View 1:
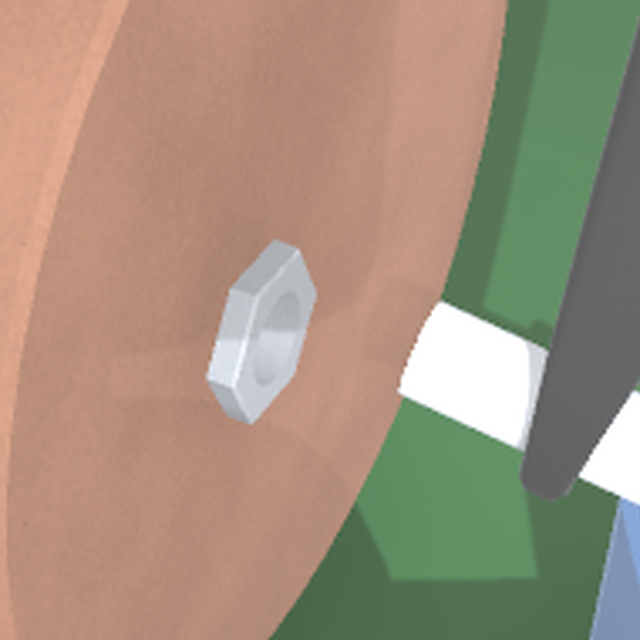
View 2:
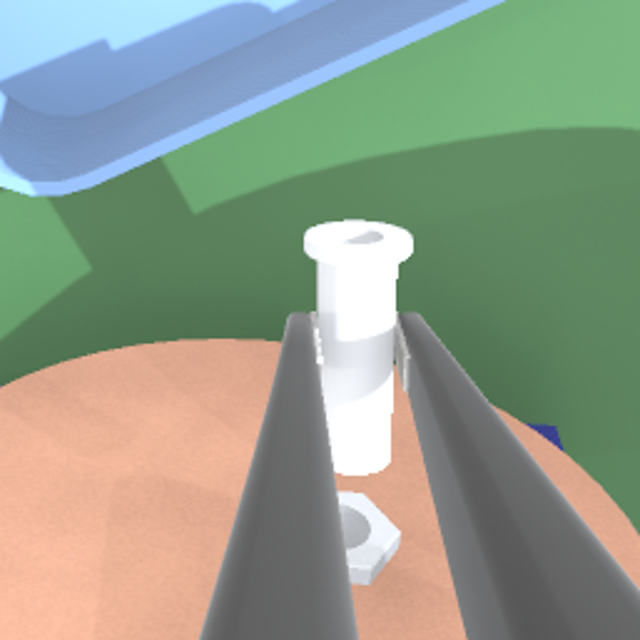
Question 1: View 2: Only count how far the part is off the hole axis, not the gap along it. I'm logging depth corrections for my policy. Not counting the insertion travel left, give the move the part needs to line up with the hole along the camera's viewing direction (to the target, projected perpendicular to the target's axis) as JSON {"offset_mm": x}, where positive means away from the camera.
{"offset_mm": 5.8}

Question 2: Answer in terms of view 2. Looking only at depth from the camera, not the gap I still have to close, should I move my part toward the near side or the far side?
Toward the far side.

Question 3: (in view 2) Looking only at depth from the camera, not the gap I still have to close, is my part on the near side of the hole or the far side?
It's on the near side.

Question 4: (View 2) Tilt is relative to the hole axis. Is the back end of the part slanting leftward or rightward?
It slants leftward.

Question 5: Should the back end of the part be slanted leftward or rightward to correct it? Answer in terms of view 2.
It should be slanted rightward.

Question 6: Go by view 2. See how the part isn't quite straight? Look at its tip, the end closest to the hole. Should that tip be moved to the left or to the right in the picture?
Left

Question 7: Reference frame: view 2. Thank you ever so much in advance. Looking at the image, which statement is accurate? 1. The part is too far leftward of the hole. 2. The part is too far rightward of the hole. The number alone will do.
2

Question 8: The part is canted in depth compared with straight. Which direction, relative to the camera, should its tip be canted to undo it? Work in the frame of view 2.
Away from the camera
